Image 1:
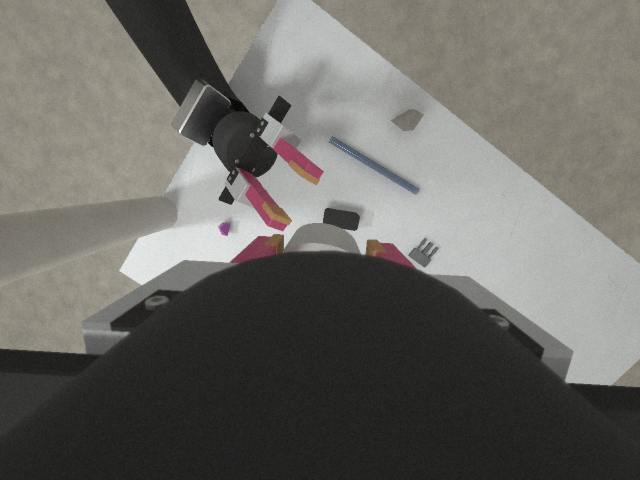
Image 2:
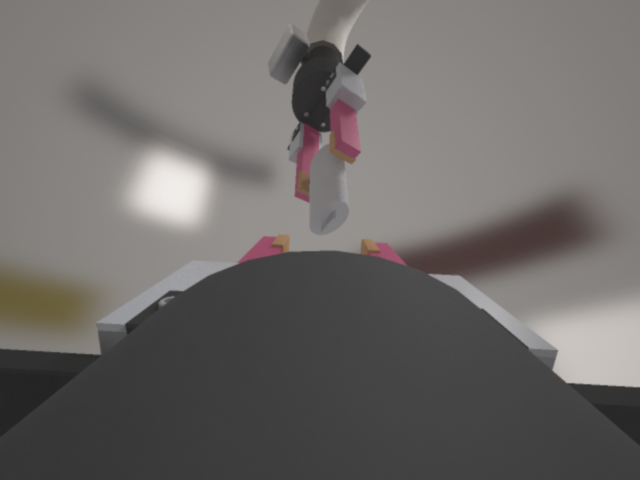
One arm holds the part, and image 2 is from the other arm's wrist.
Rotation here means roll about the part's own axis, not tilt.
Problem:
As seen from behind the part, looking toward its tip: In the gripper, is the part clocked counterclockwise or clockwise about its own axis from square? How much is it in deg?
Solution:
10° clockwise

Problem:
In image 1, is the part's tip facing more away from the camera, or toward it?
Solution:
Away
